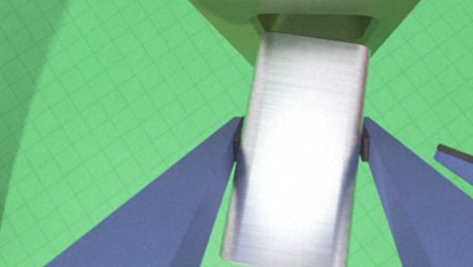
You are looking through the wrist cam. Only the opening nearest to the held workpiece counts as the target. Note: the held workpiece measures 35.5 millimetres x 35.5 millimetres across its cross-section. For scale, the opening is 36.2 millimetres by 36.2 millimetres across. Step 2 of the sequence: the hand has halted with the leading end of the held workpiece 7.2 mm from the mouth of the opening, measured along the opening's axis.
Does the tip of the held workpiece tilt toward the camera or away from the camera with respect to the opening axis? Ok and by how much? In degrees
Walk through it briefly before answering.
If it were straight, the held workpiece would be seen about 79° from end-on
It's seen about 71° from end-on
Its rear end leans 79 - 71 = 8° toward the camera, so its tip points away from the camera
=> Away, 8°

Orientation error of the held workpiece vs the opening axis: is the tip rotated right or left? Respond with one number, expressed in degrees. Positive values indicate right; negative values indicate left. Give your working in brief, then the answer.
Tip at (313, 55)
50 mm back along its center line: (291, 203)
If it were straight, that would be at (309, 202)
The difference has a component of 17.6 px left
At about 3.08 px/mm, that's 17.6 / 3.08 = 5.7 mm
Its rear end leans asin(5.7 / 50) = 7° that way, so its tip points right
=> 7

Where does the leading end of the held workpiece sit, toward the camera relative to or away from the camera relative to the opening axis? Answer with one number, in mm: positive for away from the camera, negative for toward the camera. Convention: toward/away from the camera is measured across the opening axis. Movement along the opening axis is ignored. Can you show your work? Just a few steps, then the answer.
Tip at (313, 55), opening at (314, 32)
Gap along the axis ≈ 7.2 mm
Pushed straight in, it lands at (313, 35)
Its miss has a component of 2.6 px away from the camera
Scale that way ≈ 0.74 px/mm
Offset = 2.6 / 0.74 = 3.5 mm
=> 3.5

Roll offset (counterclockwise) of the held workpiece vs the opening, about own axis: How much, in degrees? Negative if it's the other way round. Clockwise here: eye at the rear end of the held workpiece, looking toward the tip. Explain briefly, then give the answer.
Across its tip, its midline runs from (264, 48) to (362, 62)
Matched to the opening, that would run from (265, 48) to (362, 61)
So it's rolled about 2° clockwise
=> -2
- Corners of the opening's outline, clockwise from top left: (253, 15), (376, 17), (359, 45), (267, 43)
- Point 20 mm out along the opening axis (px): (312, 90)
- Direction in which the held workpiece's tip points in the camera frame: [0.15, -0.96, 0.25]
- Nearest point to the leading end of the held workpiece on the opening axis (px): (313, 53)
